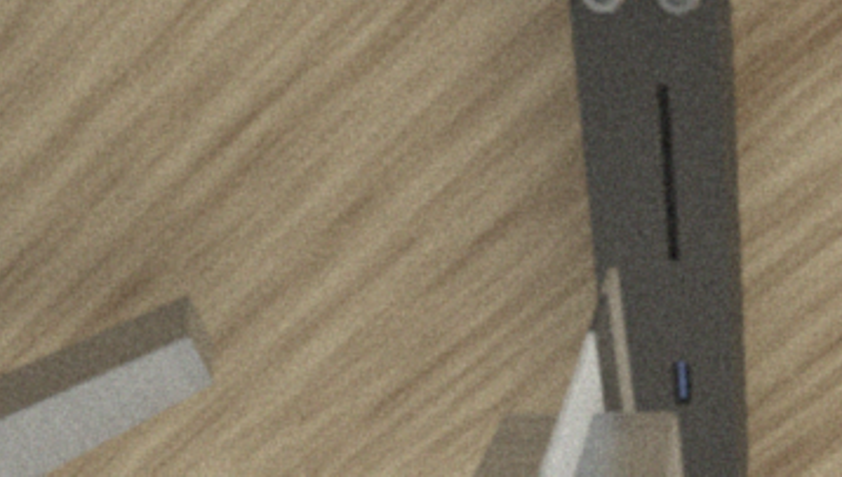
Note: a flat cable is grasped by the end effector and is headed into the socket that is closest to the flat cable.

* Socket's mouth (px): (667, 177)
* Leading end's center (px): (625, 364)
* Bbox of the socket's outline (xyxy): [656, 85, 678, 262]
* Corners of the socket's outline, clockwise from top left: (656, 85), (667, 86), (678, 262), (668, 262)
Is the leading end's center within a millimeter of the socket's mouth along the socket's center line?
No
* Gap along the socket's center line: 27.3 mm
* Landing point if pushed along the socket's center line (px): (669, 216)
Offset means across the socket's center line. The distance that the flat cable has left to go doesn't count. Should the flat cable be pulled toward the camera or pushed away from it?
pulled
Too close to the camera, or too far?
Too far.
